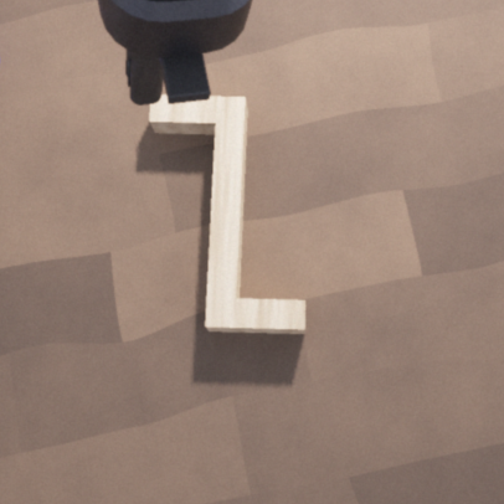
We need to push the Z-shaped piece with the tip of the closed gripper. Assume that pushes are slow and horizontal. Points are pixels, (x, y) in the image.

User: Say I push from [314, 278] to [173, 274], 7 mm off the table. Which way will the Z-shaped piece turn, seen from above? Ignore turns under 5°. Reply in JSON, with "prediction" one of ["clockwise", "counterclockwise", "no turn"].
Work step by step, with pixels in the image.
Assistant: In the image, it goes mostly left.
The center of mass is at [227, 213].
The push's line passes below the center of mass.
Pushing left, below the center of mass, turns it clockwise.
Answer: {"prediction": "clockwise"}
